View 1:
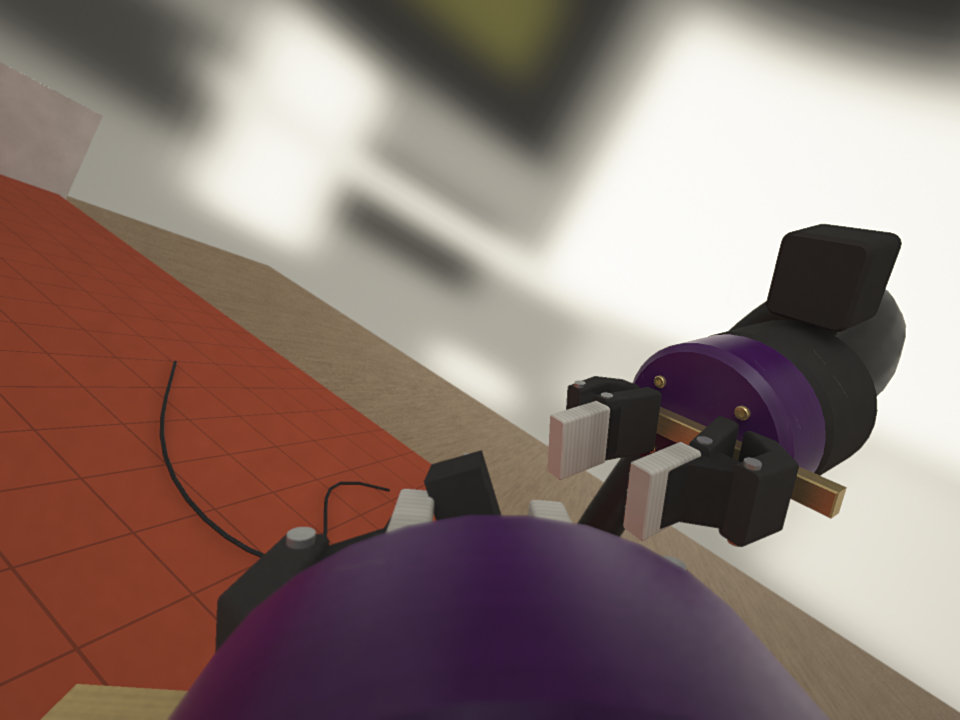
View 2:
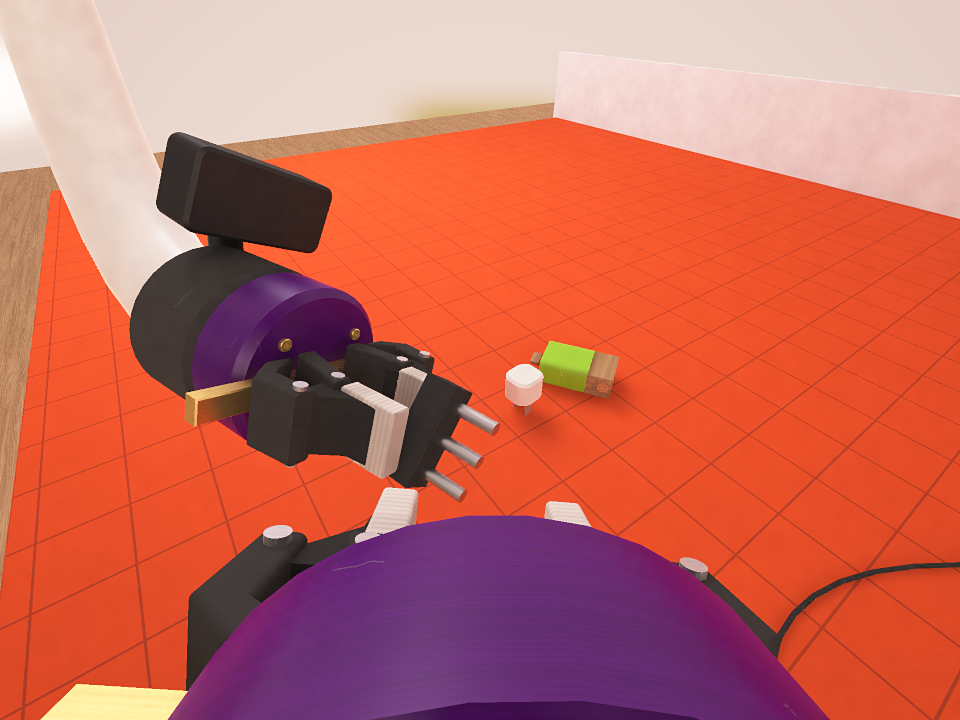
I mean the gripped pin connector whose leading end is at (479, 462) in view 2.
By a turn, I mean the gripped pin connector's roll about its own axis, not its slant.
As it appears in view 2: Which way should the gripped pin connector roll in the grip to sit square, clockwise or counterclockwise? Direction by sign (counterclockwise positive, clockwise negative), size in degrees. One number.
+22
